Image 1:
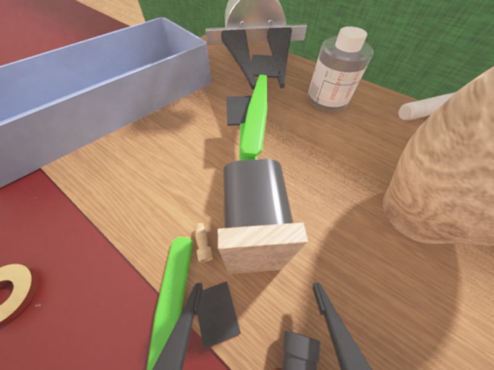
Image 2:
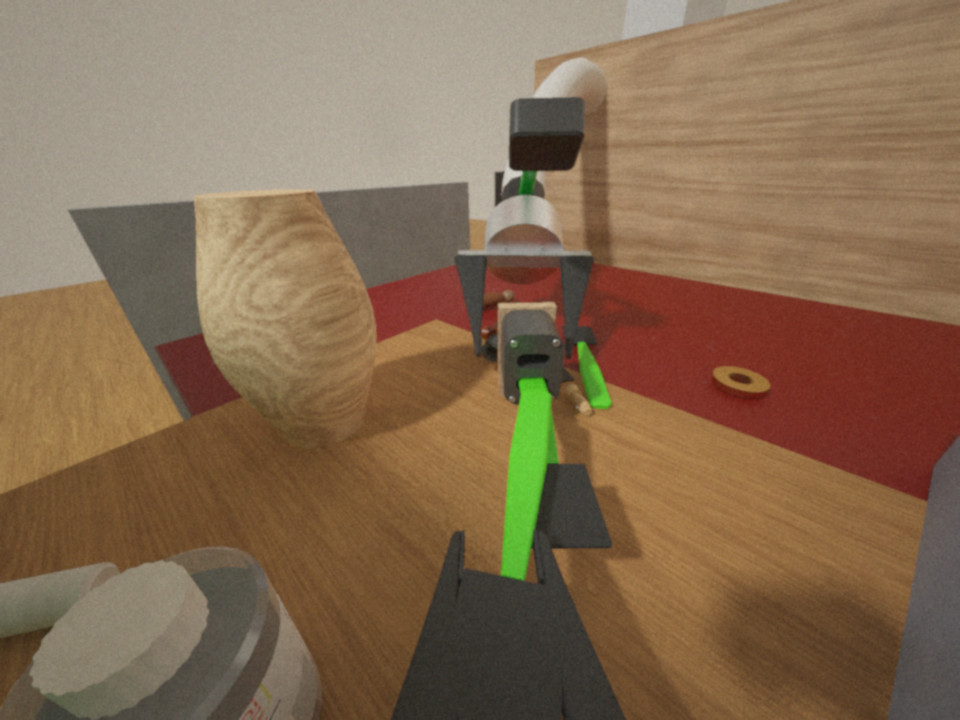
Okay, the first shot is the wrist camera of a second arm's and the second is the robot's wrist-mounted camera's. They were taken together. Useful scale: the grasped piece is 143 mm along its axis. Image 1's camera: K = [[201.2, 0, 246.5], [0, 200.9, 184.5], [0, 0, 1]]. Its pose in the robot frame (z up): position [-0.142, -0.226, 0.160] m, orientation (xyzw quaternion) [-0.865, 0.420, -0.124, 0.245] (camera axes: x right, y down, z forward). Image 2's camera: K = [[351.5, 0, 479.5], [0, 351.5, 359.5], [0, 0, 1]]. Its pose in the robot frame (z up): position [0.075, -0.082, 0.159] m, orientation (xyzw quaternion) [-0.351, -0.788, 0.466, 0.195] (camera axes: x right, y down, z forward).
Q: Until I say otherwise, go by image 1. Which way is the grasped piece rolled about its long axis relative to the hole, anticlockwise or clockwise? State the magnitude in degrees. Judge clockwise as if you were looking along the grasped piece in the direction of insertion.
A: 1° clockwise
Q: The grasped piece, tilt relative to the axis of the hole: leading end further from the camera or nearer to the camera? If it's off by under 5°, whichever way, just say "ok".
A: ok
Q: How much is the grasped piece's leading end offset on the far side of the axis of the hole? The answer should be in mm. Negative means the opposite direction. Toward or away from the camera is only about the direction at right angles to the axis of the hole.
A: 5.9
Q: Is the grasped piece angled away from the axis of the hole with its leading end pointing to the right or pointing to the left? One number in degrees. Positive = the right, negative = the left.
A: -12
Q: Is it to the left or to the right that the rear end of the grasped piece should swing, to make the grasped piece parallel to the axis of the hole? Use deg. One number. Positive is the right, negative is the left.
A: -12
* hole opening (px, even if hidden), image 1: (251, 177)
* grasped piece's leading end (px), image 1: (250, 154)
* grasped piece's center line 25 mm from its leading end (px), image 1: (254, 130)
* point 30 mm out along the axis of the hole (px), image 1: (248, 142)
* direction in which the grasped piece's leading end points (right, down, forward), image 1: [-0.13, 0.84, -0.53]
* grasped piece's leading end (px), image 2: (536, 391)
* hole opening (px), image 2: (533, 361)
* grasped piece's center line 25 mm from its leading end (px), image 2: (533, 419)
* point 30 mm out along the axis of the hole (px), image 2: (541, 388)
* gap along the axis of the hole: 23.9 mm
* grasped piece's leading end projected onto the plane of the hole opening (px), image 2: (531, 369)
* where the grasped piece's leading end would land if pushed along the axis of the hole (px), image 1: (253, 182)
